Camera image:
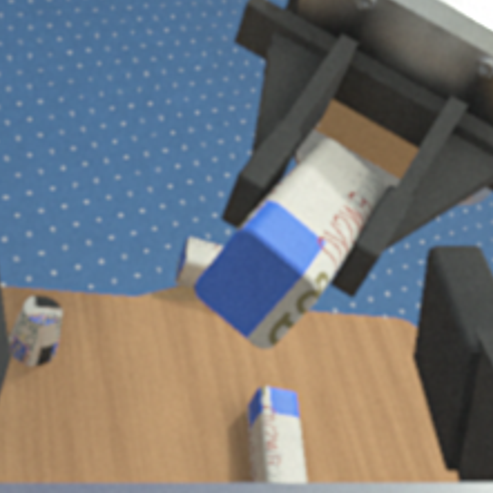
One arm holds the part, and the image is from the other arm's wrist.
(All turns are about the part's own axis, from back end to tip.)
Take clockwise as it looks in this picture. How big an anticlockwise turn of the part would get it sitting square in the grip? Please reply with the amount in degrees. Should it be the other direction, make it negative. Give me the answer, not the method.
10

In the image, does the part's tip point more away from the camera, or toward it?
toward
